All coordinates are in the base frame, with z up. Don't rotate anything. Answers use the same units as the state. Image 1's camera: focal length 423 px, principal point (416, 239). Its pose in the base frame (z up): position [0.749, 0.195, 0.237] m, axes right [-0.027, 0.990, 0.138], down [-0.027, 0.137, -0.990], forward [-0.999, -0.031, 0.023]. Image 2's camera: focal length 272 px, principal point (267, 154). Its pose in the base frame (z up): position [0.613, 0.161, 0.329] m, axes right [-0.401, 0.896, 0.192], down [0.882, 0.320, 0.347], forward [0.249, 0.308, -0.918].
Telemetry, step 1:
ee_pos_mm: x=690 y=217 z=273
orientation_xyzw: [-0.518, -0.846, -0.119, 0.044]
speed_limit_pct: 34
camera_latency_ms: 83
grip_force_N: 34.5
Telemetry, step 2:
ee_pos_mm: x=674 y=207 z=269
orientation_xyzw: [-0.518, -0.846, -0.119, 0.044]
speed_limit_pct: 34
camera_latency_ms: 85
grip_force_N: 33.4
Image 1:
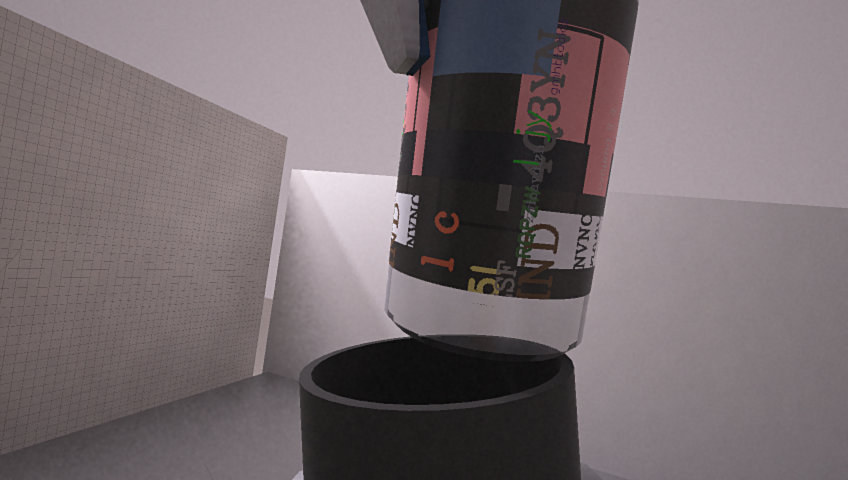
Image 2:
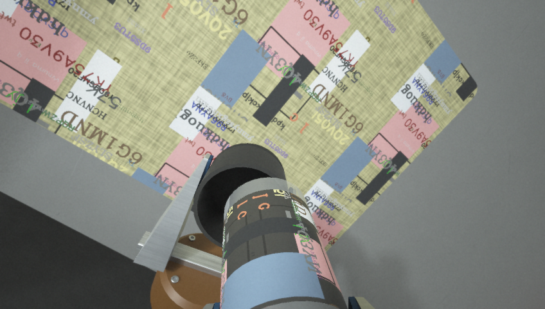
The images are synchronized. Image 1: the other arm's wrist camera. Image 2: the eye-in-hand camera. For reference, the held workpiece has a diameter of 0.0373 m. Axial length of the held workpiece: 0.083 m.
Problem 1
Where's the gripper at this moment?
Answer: x=674 y=207 z=269
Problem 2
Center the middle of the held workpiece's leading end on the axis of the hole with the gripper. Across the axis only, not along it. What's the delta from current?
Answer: x=7 y=-9 z=-2
